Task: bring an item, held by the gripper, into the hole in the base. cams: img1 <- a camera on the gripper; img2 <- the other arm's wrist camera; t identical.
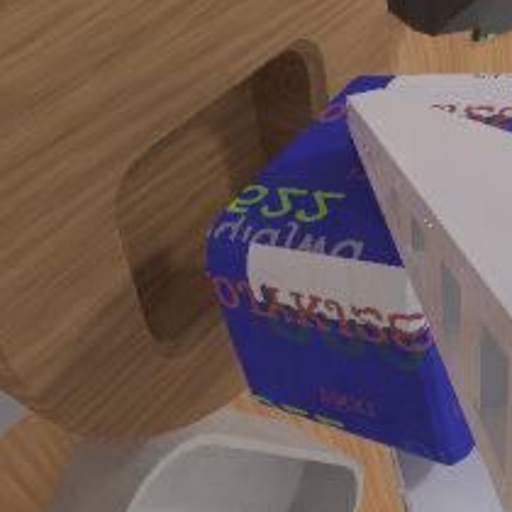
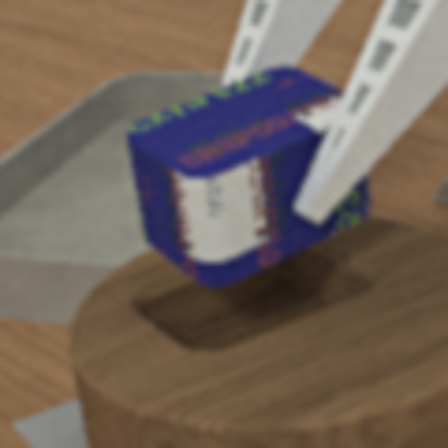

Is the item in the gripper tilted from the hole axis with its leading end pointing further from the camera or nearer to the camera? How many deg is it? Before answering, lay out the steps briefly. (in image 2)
Leading end at (257, 225)
20 mm back along its center line: (248, 144)
If it were straight, that would be at (248, 139)
The difference has a component of 4.5 px nearer to the camera
At about 1.7 px/mm, that's 4.5 / 1.7 = 2.6 mm
Its rear end leans asin(2.6 / 20) = 7° that way, so its leading end points further from the camera
Final answer: further, 7°

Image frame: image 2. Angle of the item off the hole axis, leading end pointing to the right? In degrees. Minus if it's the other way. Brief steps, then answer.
Leading end at (257, 225)
20 mm back along its center line: (248, 144)
If it were straight, that would be at (248, 139)
The difference has a component of 0.9 px to the left
At about 4.78 px/mm, that's 0.9 / 4.78 = 0.2 mm
Its rear end leans asin(0.2 / 20) = 1° that way, so its leading end points to the right
Final answer: +1

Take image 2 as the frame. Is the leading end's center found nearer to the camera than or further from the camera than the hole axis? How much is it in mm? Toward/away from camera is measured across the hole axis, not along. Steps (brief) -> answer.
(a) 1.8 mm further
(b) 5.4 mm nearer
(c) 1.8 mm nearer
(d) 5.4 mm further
Image 2: leading end at (257, 225), hole at (254, 289)
Image 1: leading end at (311, 234), hole at (241, 197)
Let g be the gap along the axis, d the offset away from image 2's camera, and s the offset to the right in image 2
s ≈ 2.2 mm
In image 2 it looks 13.7 mm out along the axis: 0.89 g + 0.46 d = 13.7
In image 1 it looks 2.2 mm across the axis (down is positive): 0.98 d + 0.2 s = 2.2
Solving: g = 14.5 mm, d = 1.8 mm
Final answer: a

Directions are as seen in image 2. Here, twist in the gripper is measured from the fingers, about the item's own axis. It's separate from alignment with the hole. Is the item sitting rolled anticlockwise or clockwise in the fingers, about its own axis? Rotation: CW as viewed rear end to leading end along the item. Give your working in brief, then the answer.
Across its leading end, its midline runs from (175, 263) to (334, 189)
Square in the fingers, that would run from (171, 260) to (338, 191)
So it's rolled about 4° anticlockwise
Final answer: anticlockwise

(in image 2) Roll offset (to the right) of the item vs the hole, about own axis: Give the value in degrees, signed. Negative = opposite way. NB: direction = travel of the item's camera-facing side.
+2

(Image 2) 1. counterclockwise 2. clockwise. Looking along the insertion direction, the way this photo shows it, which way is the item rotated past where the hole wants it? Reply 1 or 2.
1

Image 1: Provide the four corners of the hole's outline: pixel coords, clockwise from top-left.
(115, 188), (313, 37), (334, 204), (165, 362)

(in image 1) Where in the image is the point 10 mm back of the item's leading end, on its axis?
(378, 244)

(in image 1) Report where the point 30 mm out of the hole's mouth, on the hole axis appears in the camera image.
(427, 250)

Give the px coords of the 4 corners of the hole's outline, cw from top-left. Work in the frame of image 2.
(129, 298), (298, 235), (382, 280), (203, 353)

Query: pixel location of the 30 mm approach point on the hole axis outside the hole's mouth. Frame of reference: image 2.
(240, 163)

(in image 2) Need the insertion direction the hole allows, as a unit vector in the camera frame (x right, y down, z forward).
[0.11, 0.91, 0.40]

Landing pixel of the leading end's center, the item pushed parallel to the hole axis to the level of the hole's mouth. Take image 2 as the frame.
(264, 284)

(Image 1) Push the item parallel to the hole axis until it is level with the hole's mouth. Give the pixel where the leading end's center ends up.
(230, 209)
